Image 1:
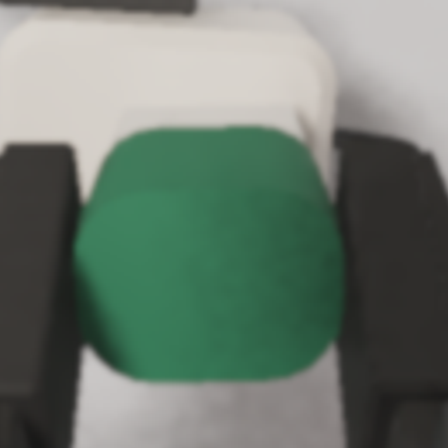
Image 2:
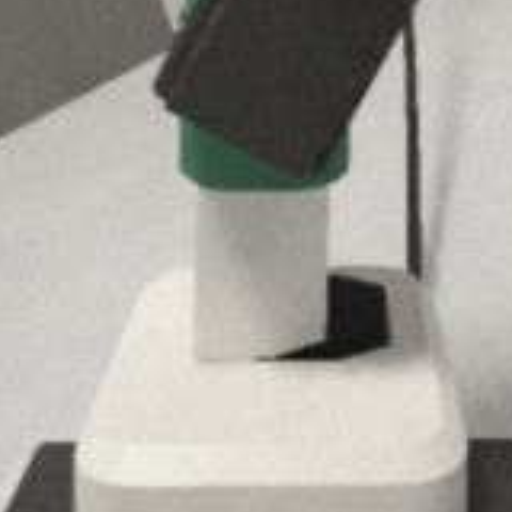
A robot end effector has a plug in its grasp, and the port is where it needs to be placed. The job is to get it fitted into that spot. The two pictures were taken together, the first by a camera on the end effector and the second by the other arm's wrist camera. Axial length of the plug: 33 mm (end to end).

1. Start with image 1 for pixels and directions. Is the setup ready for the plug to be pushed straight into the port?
No. Turn the plug 5° clockwise, as seen from its rear end. Move the plug 0.6 mm to the left and 6.3 mm away from the viewer. Then slide it straight in.
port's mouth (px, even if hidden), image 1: [207, 220]
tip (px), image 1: [209, 161]
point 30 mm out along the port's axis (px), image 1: [214, 342]
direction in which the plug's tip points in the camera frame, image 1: [-0.01, -0.32, 0.95]
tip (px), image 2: [259, 311]
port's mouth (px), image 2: [325, 313]
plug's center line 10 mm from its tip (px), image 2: [262, 208]
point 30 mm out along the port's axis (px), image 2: [327, 2]
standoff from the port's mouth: 0.4 mm
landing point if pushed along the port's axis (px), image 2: [259, 315]
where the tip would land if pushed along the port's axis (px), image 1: [209, 160]
